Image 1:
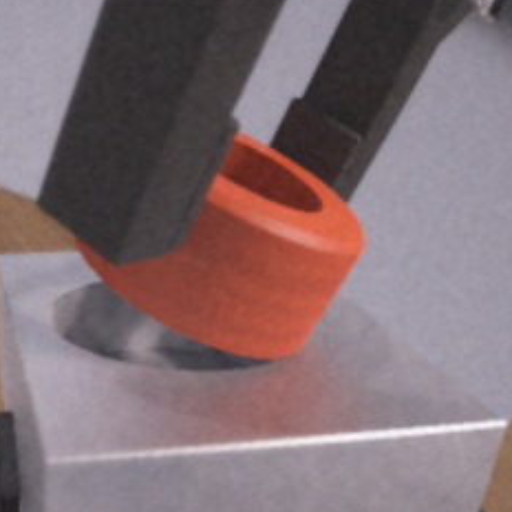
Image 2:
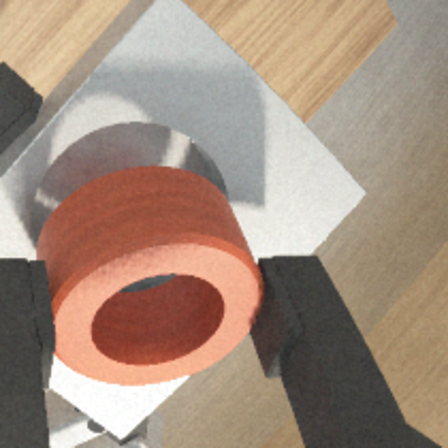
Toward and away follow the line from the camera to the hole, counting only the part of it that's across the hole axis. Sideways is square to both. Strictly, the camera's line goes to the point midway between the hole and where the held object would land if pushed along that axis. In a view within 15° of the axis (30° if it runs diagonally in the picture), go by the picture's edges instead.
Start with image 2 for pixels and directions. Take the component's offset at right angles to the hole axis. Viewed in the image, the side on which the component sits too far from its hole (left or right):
Left
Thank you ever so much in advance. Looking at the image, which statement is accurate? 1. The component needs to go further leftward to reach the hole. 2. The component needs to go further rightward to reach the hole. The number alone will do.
2
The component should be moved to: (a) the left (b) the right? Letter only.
b
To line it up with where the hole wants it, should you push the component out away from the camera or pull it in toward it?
Pull in
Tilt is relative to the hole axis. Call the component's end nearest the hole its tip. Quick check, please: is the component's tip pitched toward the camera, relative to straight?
Yes
